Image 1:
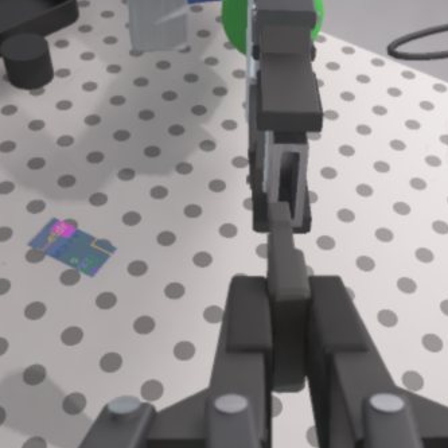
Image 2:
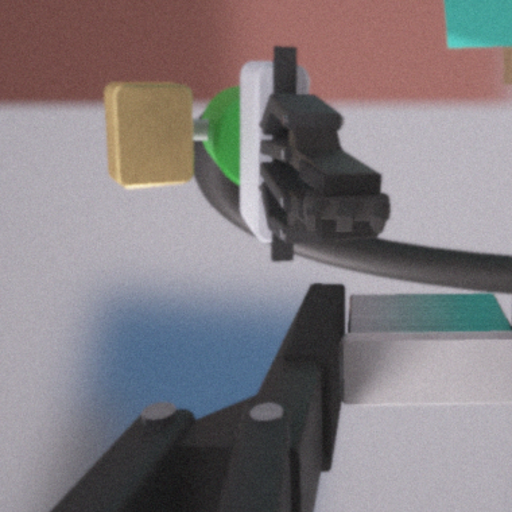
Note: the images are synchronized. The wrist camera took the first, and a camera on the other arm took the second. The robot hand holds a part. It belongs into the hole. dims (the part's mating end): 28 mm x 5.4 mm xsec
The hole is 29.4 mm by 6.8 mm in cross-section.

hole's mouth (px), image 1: (288, 187)
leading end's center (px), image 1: (277, 241)
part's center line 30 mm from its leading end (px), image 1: (286, 320)
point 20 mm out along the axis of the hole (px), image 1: (291, 218)
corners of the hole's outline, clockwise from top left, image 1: (281, 151), (300, 151), (294, 220), (276, 219)
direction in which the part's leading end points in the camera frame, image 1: [-0.03, -0.55, 0.84]
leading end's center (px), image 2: (345, 224)
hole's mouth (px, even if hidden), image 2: (422, 318)
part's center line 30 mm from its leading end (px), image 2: (347, 205)
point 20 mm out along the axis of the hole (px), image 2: (415, 289)
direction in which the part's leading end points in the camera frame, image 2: [0.04, 0.18, -0.98]
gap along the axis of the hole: 60.6 mm
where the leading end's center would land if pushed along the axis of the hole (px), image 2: (337, 290)
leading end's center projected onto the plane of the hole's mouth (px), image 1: (270, 136)
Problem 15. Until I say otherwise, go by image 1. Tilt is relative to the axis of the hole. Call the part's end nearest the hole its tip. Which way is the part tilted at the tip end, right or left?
Left
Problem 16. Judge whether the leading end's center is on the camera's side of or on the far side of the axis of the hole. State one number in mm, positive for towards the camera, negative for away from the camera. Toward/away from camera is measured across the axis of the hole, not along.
21.2
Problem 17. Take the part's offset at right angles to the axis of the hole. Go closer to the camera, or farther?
Farther.
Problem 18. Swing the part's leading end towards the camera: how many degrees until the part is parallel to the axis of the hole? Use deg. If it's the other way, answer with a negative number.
0
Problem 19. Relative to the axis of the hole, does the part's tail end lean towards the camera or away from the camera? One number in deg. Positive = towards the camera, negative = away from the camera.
0
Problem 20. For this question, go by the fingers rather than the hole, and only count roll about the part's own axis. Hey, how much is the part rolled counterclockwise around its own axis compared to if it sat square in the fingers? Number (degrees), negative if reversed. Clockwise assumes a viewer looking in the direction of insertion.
0
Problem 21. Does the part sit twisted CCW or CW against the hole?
It sits twisted 2° CCW.
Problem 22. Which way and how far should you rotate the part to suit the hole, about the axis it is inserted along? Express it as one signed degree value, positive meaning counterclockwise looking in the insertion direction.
-2°
